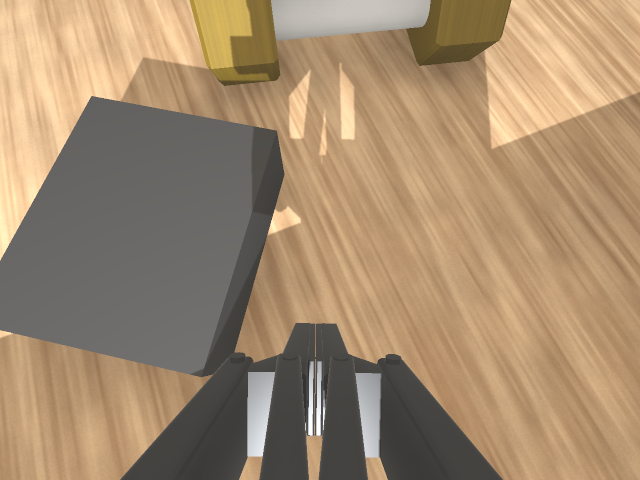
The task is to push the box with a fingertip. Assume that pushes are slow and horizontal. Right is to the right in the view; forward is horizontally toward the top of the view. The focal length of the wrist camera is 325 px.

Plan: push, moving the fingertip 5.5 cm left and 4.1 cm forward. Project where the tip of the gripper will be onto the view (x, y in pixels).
[198, 257]

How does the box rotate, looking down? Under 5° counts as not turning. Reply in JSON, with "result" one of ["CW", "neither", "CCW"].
{"result": "neither"}

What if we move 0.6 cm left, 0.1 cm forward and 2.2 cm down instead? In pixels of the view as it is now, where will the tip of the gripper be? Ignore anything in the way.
[303, 348]

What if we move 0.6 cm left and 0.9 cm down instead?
[302, 350]

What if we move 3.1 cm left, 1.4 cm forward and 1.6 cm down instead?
[251, 320]

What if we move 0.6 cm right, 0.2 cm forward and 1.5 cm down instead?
[328, 345]
